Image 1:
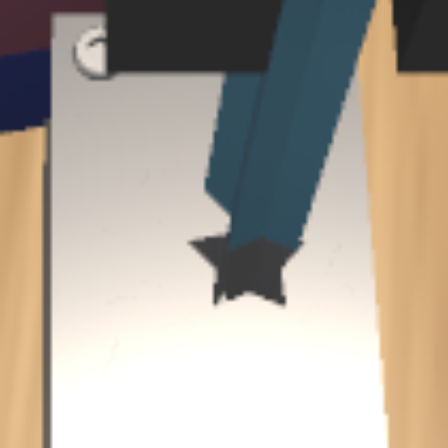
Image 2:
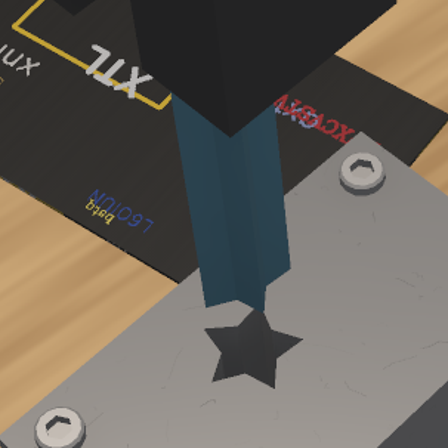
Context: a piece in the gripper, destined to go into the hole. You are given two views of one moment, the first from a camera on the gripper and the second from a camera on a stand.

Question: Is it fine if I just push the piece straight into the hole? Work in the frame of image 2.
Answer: Yes. It's lined up and straight, so push it straight in.
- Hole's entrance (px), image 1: (247, 259)
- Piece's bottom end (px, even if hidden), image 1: (259, 209)
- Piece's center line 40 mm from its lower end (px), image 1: (302, 39)
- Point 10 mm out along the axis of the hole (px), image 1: (255, 228)
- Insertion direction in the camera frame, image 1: [0.00, 0.48, 0.88]
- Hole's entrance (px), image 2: (250, 348)
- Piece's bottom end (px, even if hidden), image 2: (242, 280)
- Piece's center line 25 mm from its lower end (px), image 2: (225, 155)
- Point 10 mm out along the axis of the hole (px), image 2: (245, 304)
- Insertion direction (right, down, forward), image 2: [0.02, 0.62, 0.78]
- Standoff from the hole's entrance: 15.6 mm
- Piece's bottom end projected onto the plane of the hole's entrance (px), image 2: (251, 348)
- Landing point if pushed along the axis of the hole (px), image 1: (246, 259)
